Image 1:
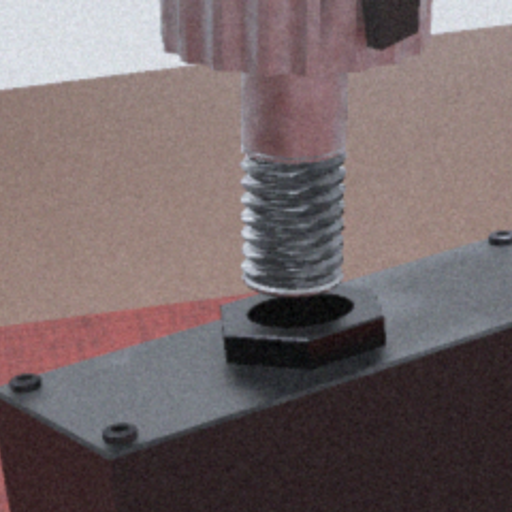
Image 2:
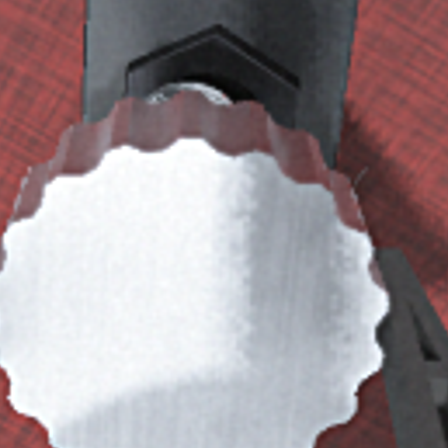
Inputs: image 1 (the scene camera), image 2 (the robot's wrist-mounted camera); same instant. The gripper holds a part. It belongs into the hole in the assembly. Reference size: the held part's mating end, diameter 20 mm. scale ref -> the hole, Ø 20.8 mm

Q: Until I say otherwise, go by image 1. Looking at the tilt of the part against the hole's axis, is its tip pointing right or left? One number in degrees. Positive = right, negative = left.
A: -5
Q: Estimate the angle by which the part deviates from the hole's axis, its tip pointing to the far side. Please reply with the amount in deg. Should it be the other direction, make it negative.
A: 4
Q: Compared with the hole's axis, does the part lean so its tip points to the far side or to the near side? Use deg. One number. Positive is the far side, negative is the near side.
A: 4
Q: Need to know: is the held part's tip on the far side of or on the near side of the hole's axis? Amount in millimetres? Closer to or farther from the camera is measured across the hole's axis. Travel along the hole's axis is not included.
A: 3.3 mm to the far side
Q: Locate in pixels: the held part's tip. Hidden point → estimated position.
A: (292, 280)
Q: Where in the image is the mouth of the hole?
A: (300, 309)
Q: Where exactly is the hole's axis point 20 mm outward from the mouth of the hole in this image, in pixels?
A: (292, 205)
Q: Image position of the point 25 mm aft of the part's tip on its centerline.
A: (293, 148)
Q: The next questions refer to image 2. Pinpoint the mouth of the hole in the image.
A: (207, 128)
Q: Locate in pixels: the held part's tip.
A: (186, 133)
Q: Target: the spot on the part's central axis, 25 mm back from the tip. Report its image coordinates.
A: (185, 196)
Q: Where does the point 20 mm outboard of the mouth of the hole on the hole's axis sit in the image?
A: (196, 179)
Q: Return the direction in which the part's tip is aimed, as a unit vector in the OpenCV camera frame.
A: [0.02, -0.35, 0.94]
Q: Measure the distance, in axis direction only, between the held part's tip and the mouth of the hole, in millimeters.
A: 4.9
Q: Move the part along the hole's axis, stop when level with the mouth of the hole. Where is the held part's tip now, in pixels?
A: (189, 121)
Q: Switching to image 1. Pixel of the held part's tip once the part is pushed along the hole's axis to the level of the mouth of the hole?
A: (294, 305)
